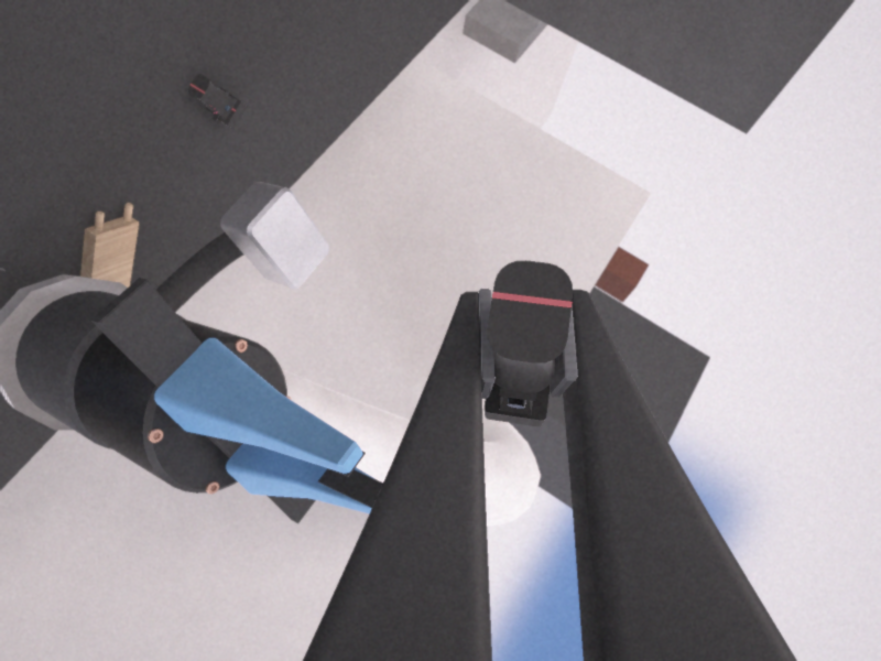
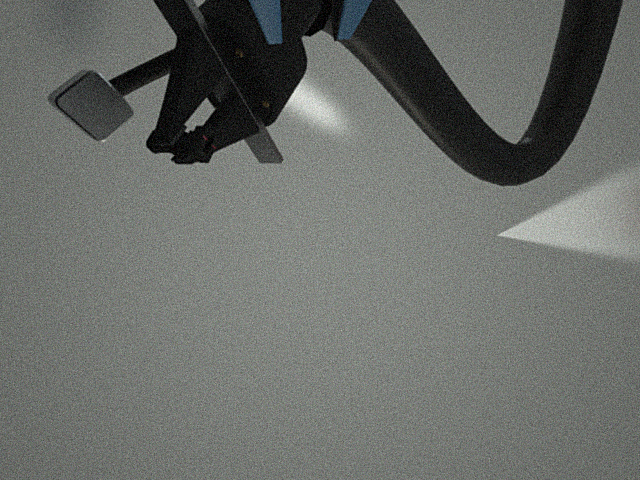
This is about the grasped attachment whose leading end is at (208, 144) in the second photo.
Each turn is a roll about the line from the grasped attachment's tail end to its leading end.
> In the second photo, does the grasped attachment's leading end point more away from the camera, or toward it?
Toward
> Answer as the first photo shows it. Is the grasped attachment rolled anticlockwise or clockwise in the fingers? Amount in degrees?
Clockwise, 10.4°
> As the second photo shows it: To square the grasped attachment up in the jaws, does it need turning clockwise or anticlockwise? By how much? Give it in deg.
Clockwise, 10.4°
